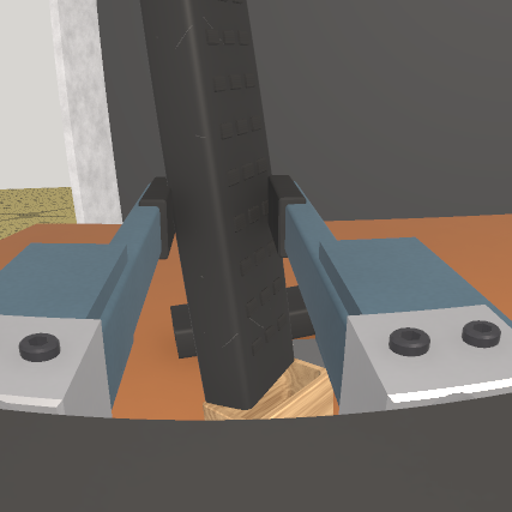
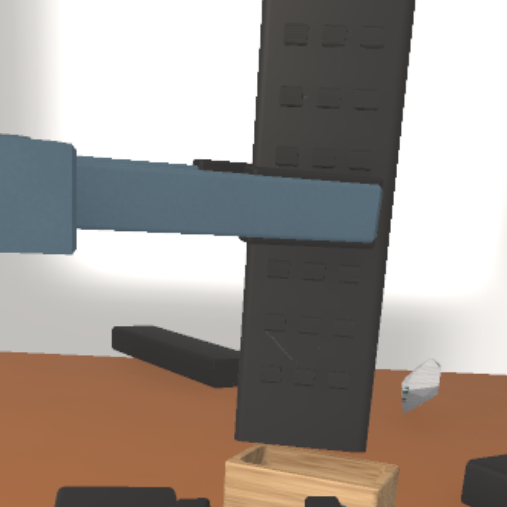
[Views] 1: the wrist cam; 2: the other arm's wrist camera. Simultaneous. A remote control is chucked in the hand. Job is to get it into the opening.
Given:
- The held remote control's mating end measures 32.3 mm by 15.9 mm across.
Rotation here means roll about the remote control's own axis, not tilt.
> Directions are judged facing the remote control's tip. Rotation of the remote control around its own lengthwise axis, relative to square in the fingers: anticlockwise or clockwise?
Anticlockwise
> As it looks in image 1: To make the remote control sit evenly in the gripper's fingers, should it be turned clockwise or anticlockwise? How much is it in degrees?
Anticlockwise, 31°
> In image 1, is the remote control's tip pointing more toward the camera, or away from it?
Away
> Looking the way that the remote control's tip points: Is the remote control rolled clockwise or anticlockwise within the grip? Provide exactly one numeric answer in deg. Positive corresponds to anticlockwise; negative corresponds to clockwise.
-31
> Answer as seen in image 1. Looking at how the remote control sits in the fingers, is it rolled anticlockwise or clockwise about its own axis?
Clockwise
